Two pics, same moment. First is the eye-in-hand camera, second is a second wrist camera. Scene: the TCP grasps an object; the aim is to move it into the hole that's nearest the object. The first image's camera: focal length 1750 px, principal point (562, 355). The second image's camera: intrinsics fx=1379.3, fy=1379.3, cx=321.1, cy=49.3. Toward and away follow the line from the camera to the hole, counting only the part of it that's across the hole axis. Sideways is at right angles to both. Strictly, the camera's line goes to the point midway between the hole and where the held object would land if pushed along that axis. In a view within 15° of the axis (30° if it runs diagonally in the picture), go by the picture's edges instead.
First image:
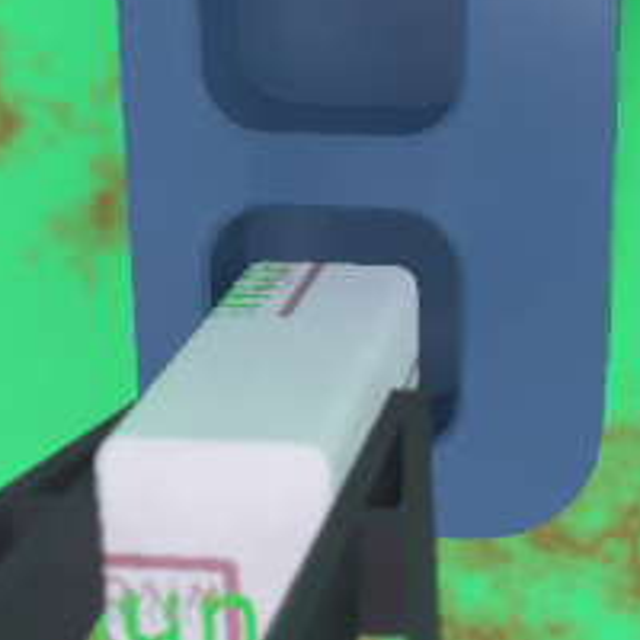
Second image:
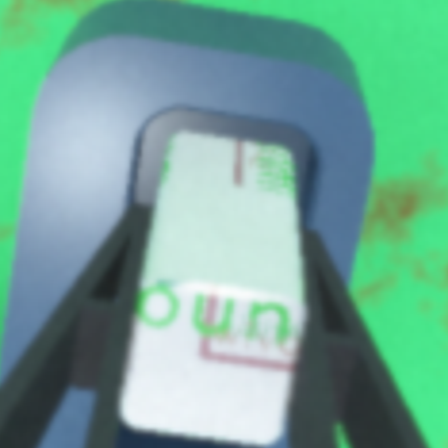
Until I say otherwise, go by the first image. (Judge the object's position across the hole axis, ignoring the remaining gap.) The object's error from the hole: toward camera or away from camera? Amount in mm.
Away from camera, 0.8 mm.
